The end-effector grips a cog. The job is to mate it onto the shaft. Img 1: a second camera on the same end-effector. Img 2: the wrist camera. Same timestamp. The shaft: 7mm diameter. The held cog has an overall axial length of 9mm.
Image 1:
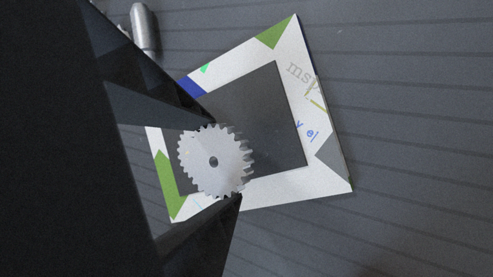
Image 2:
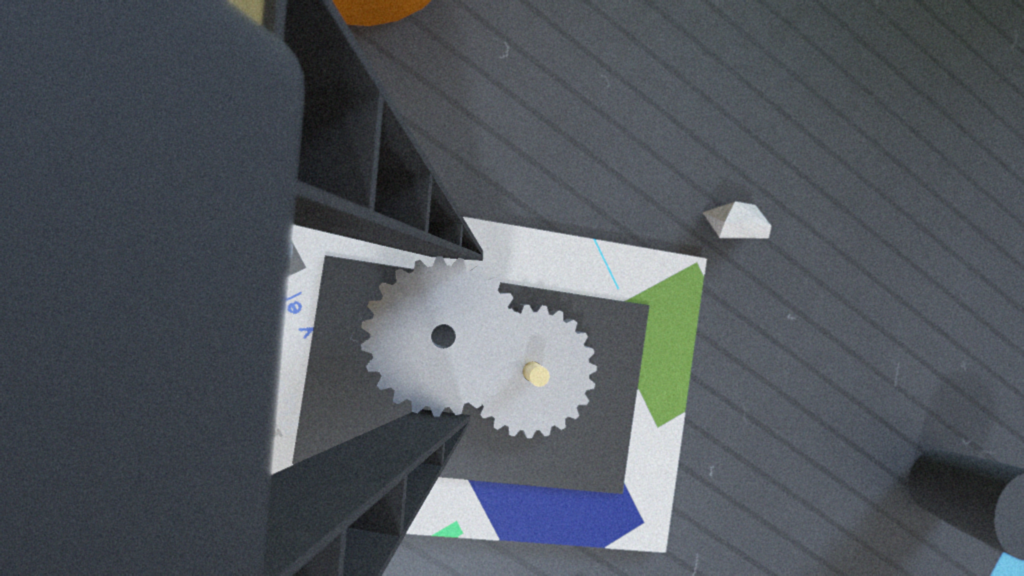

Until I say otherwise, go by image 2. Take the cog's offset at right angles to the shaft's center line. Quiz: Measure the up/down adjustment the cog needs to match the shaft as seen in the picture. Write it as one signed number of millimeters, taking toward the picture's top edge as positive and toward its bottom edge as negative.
-16.1 mm
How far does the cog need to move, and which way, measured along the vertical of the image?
16.1 mm toward the bottom
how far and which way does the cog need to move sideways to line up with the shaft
34.4 mm right
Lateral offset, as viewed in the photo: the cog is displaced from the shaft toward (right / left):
Left
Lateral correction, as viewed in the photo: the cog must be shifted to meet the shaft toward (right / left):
Right
